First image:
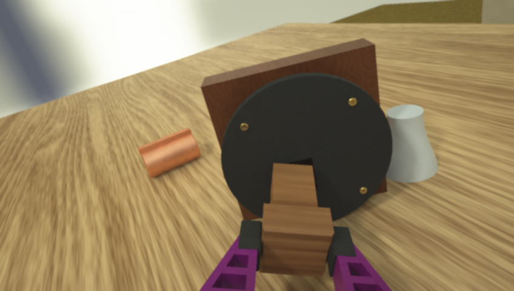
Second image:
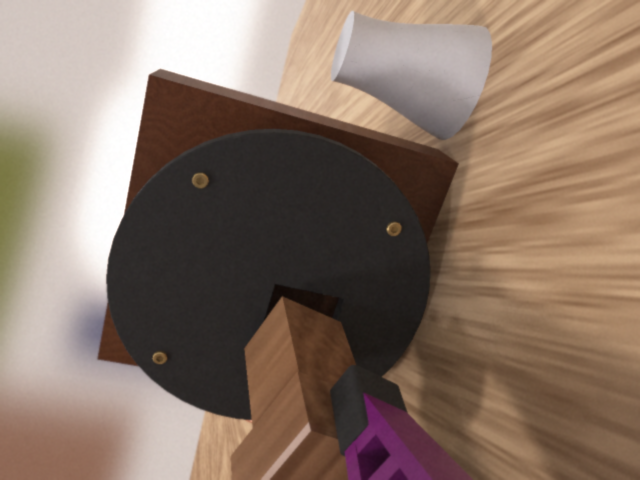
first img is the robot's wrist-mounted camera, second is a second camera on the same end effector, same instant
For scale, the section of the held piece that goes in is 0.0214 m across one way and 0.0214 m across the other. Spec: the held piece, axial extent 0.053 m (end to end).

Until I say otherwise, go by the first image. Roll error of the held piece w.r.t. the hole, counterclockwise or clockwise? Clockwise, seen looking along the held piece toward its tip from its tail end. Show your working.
Across its tip, its midline runs from (272, 177) to (308, 180)
Matched to the hole, that would run from (273, 181) to (308, 176)
So it's rolled about 16° clockwise
Answer: clockwise

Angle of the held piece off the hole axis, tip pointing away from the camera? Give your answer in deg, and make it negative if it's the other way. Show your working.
Tip at (290, 178)
50 mm back along its center line: (294, 249)
If it were straight, that would be at (303, 239)
The difference has a component of 9.3 px farther from the camera
At about 1.72 px/mm, that's 9.3 / 1.72 = 5.4 mm
Its tail end leans asin(5.4 / 50) = 6° that way, so its tip points closer to the camera
Answer: -6

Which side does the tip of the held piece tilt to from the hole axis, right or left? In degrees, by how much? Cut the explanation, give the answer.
6 deg right

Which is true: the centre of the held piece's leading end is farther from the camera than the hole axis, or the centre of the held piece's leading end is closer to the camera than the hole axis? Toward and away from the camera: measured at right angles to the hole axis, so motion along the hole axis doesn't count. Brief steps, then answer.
The first image: tip at (290, 178), hole at (296, 178)
The second image: tip at (292, 334), hole at (300, 322)
Let g be the gap along the axis, d the offset away from the first image's camera, and s the offset to the right in the first image
s ≈ -3.3 mm
In the first image it looks -0.3 mm out along the axis: 0.54 g + 0.84 d + 0.01 s = -0.3
In the second image it looks -2.9 mm across the axis (right is positive): 0.91 d + 0.41 s = -2.9
Solving: g = 2.2 mm, d = -1.7 mm
Answer: closer

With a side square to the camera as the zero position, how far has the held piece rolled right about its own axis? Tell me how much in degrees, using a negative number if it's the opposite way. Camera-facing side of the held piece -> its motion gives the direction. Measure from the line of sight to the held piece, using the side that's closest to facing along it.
8
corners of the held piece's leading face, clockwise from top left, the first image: (274, 163), (311, 165), (306, 193), (271, 191)
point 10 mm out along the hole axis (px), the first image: (298, 187)
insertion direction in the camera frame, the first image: [-0.02, -0.44, 0.90]
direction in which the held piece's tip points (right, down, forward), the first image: [0.05, -0.56, 0.83]
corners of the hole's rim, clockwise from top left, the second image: (275, 284), (344, 299), (323, 357), (257, 345)
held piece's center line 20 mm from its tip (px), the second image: (303, 381)
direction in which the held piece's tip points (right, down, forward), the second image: [-0.19, -0.49, 0.85]
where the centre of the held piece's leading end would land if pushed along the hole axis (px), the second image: (292, 330)
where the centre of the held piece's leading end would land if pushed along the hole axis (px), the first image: (290, 176)
